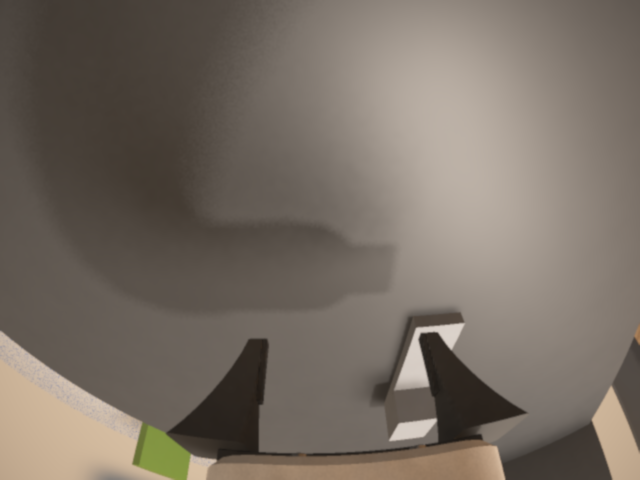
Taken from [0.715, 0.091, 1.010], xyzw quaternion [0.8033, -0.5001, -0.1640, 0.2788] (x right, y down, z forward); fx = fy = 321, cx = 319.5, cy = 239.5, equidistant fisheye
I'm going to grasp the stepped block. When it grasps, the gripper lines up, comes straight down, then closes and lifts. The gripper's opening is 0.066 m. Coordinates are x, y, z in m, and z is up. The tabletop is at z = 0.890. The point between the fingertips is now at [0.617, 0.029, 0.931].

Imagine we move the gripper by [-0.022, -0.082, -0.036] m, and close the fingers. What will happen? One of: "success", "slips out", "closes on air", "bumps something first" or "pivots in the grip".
success
